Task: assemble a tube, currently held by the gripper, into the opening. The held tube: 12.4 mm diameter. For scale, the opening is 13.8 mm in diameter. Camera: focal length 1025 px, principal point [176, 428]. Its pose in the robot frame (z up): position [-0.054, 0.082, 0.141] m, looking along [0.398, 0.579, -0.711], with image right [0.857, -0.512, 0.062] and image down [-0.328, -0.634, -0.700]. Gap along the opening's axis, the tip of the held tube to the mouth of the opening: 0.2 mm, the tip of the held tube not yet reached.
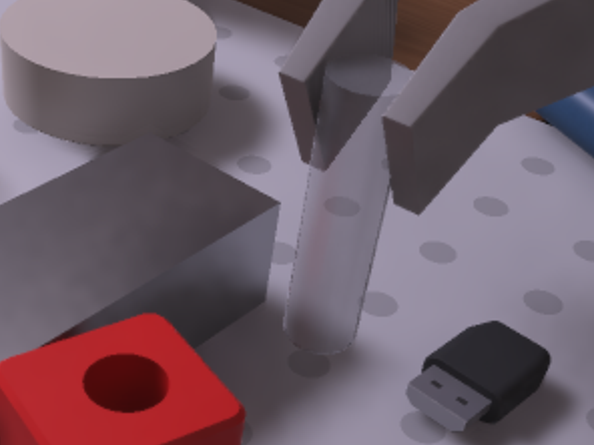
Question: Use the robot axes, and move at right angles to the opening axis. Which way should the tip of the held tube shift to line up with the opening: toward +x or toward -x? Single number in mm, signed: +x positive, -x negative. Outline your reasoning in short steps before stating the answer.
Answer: Move to the right ≈ -30.4 mm, along [0.79, -0.61, 0.00]
Move further from the camera ≈ -18.0 mm, along [0.61, 0.79, 0.00]
x: -30.4 × 0.79 + -18.0 × 0.61 = -35.0 mm
Answer: -35.0

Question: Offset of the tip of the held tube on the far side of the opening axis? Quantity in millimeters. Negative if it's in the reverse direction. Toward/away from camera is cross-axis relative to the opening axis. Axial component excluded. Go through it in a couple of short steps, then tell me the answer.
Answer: Lower end at [318, 332], opening at [126, 382]
Gap along the axis ≈ 0.2 mm
Pushed straight in, it lands at [318, 333]
Its miss has a component of 72.0 px further from the camera
Scale that way ≈ 3.99 px/mm
Offset = 72.0 / 3.99 = 18.0 mm
Answer: 18.0

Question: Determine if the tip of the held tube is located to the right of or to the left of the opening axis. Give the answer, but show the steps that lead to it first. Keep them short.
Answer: Lower end at [318, 332], opening at [126, 382]
Gap along the axis ≈ 0.2 mm
Pushed straight in, it lands at [318, 333]
Its miss has a component of 184.5 px to the right
Scale that way ≈ 6.07 px/mm
Offset = 184.5 / 6.07 = 30.4 mm
Answer: Right

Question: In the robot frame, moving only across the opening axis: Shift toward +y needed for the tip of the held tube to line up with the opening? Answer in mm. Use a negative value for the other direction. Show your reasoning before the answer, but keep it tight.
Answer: Move to the right ≈ -30.4 mm, along [0.79, -0.61, 0.00]
Move further from the camera ≈ -18.0 mm, along [0.61, 0.79, 0.00]
y: -30.4 × -0.61 + -18.0 × 0.79 = 4.3 mm
Answer: 4.3

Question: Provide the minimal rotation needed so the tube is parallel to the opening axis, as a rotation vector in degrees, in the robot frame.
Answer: [0, 0, 0]

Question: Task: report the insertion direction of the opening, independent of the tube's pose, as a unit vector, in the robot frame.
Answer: [0.00, 0.00, -1.00]

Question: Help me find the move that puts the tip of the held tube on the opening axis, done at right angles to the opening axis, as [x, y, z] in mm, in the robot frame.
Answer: [-35.1, 4.3, 0.0]
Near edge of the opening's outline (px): [119, 412]
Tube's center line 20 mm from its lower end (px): [338, 234]
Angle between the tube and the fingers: 60°
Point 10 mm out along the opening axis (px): [128, 334]
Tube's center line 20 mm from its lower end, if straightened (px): [339, 235]
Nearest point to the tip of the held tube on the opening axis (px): [126, 381]
